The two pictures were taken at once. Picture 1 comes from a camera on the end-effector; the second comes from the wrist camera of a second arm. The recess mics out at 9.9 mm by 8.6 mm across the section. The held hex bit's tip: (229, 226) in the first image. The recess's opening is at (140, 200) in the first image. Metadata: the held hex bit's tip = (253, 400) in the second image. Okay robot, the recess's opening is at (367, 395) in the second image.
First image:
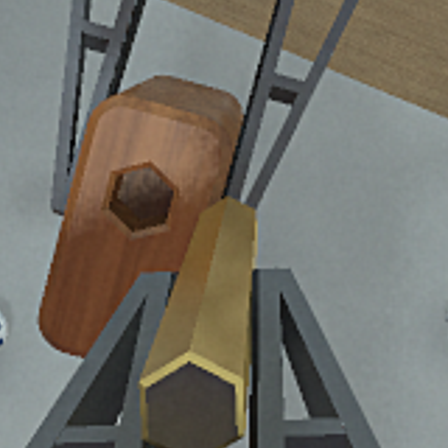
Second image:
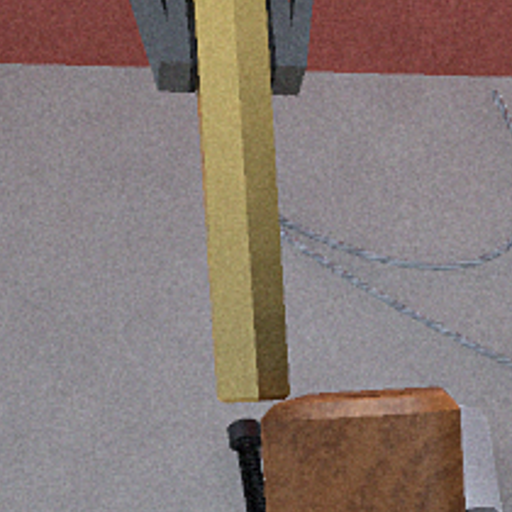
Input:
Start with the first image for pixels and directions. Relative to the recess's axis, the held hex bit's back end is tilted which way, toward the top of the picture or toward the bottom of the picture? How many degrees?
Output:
0°

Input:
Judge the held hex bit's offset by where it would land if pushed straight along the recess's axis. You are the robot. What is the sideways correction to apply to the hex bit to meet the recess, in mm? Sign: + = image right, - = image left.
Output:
-12.8 mm

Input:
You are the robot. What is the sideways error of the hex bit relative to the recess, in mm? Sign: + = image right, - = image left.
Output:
+12.8 mm

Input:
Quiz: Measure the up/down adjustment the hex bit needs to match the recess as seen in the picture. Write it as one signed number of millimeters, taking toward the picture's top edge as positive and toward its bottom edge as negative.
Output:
+3.7 mm

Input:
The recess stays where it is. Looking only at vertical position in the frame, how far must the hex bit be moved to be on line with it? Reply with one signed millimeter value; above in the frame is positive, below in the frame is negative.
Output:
+3.7 mm

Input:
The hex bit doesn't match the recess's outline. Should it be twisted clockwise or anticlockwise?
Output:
clockwise

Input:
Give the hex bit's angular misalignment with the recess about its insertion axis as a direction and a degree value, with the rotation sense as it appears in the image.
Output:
anticlockwise 18 deg
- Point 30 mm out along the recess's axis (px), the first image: (109, 243)
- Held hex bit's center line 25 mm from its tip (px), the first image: (221, 265)
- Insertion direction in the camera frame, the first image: [0.02, -0.12, 0.99]
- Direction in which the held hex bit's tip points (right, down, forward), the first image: [0.02, -0.12, 0.99]
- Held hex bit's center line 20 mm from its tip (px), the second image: (242, 227)
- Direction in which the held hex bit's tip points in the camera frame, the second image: [0.06, 1.00, 0.05]
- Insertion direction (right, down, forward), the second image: [0.06, 1.00, 0.05]
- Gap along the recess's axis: 0.1 mm
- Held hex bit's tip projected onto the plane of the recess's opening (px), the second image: (253, 402)
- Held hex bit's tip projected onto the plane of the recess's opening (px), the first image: (229, 226)
